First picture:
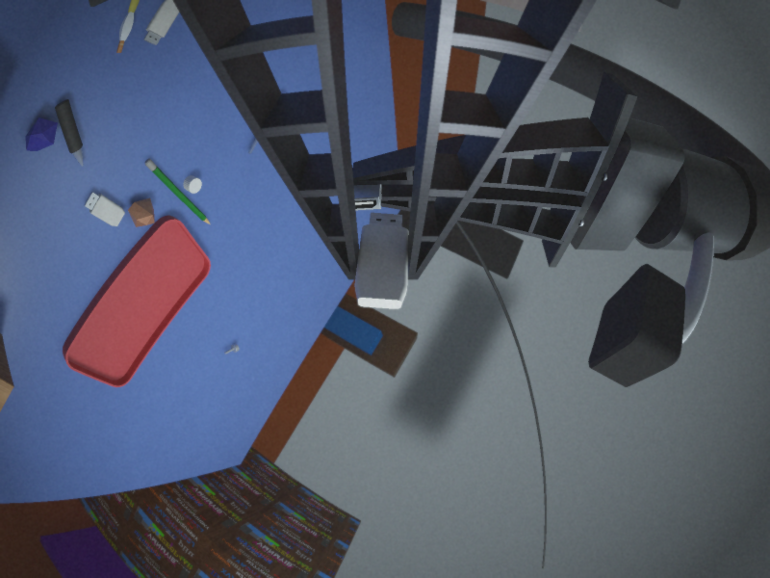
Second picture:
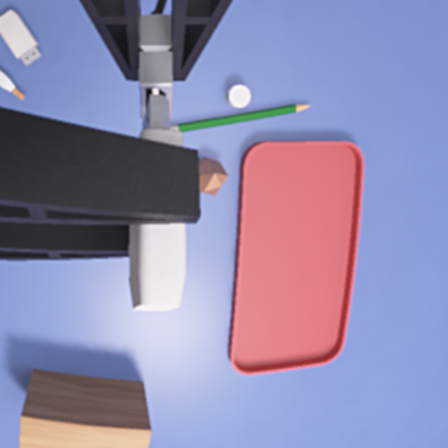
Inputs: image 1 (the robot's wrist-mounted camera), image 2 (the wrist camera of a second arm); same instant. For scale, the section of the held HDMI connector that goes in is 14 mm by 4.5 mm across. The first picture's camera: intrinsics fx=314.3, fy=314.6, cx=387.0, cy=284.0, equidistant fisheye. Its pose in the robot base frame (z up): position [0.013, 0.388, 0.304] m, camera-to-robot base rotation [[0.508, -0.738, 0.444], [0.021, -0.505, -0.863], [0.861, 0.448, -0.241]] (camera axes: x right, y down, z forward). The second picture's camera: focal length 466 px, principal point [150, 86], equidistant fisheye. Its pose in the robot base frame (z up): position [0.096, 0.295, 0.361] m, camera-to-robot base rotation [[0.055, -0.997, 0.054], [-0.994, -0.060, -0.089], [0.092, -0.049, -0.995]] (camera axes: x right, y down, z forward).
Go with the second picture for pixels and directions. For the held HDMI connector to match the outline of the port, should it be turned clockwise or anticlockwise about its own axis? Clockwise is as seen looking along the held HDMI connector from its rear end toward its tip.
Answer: anticlockwise
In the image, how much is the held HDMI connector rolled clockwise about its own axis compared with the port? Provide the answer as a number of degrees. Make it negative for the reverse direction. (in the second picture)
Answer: 8.7
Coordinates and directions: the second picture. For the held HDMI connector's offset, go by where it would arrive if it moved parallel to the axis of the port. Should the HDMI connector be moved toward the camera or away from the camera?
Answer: away from the camera
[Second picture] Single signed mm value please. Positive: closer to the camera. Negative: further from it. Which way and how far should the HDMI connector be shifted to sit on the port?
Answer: -12
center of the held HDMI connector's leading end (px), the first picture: [386, 216]
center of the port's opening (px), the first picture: [361, 204]
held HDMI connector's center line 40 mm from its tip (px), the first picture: [380, 295]
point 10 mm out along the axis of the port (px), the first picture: [359, 220]
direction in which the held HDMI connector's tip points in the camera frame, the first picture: [0.05, -0.86, 0.51]
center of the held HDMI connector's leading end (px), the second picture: [155, 109]
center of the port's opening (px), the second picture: [155, 103]
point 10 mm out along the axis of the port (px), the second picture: [155, 138]
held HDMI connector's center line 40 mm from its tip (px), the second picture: [154, 292]
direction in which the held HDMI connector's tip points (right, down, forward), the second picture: [0.01, -0.86, 0.51]
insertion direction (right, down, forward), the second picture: [0.01, -0.84, 0.54]
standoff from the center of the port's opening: 9 mm
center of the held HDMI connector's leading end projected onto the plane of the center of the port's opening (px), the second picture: [156, 77]
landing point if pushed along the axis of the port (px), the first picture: [386, 203]
